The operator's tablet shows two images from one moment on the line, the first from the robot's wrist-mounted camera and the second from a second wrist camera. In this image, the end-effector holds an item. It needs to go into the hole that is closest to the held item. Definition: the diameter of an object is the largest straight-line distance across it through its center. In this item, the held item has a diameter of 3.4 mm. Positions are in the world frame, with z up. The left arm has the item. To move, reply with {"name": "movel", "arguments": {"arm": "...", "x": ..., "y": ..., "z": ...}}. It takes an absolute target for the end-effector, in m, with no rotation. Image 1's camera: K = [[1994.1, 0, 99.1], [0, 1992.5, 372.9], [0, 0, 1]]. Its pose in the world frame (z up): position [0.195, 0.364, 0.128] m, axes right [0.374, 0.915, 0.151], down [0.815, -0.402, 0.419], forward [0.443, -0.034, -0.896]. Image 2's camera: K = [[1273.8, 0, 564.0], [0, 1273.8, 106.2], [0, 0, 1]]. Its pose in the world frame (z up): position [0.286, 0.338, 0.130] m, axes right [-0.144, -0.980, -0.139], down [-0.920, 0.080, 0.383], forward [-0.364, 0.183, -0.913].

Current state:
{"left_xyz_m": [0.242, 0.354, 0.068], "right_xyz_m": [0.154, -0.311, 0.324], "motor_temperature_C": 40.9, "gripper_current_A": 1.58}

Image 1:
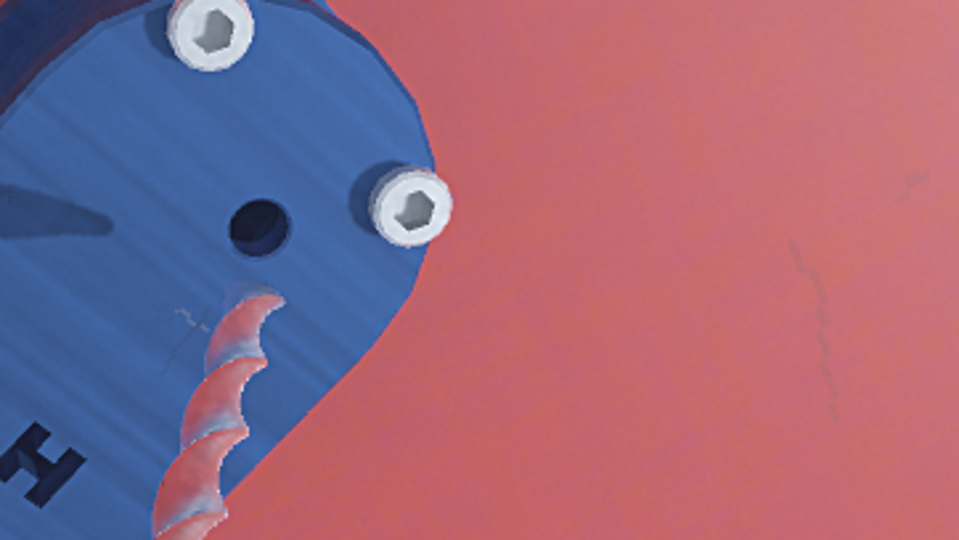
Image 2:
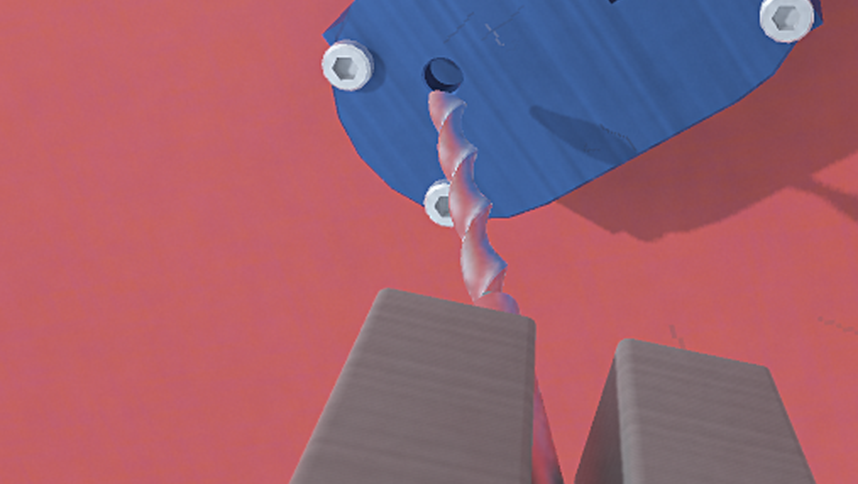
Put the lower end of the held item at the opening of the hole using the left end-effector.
{"name": "movel", "arguments": {"arm": "left", "x": 0.242, "y": 0.356, "z": 0.061}}
